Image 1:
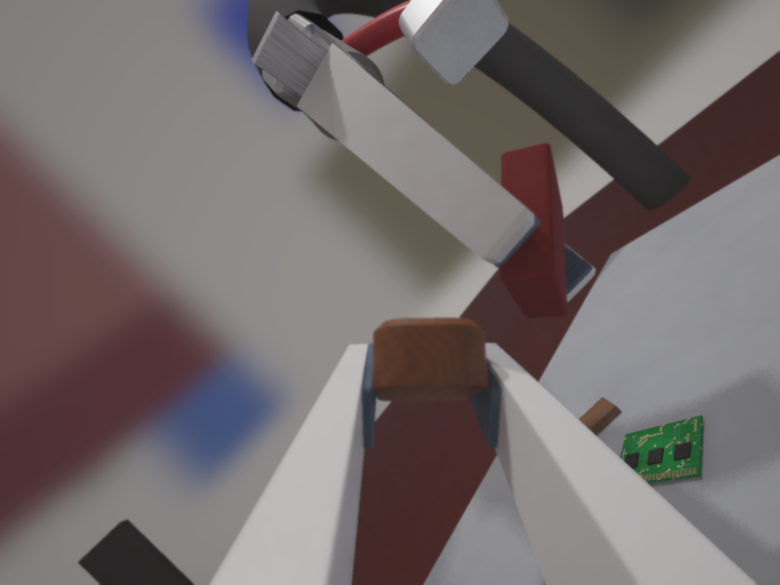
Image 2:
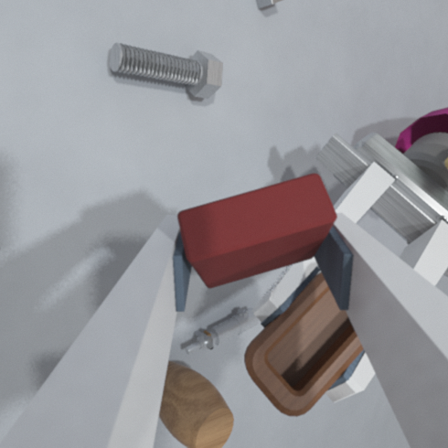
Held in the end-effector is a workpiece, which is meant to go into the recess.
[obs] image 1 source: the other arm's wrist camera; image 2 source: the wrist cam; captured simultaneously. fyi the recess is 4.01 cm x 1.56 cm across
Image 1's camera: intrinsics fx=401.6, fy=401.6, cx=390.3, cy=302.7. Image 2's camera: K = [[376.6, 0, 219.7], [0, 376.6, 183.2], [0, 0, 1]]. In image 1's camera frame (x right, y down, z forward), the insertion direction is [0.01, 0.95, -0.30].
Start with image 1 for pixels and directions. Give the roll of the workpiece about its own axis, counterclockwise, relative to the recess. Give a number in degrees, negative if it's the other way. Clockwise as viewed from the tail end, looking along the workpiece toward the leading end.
-27
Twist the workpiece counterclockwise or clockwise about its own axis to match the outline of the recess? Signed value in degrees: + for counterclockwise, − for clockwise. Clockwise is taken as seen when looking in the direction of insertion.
27
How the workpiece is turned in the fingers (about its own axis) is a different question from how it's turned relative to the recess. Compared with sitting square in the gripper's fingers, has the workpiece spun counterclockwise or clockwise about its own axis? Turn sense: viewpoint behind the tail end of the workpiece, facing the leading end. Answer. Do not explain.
counterclockwise
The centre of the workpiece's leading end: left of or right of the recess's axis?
right
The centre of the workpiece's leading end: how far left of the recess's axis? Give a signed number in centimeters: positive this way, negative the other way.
-3.4
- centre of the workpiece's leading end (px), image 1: (537, 300)
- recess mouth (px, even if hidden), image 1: (423, 338)
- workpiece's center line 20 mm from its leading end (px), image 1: (536, 240)
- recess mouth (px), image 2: (321, 333)
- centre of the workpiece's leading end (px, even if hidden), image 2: (255, 254)
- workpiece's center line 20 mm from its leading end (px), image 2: (255, 238)
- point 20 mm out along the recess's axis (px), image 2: (336, 334)
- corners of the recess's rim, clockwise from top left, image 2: (342, 277), (375, 309), (298, 395), (265, 357)
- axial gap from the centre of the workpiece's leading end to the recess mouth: 1.1 cm
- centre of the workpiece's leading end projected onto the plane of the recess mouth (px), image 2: (253, 260)
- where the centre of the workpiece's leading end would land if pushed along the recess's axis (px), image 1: (541, 337)
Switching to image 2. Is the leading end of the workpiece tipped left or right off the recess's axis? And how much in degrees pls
4 deg right
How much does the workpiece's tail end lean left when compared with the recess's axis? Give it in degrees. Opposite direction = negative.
4
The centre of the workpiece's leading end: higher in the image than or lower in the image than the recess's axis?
higher
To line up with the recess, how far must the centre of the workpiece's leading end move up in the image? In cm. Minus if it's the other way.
-2.6
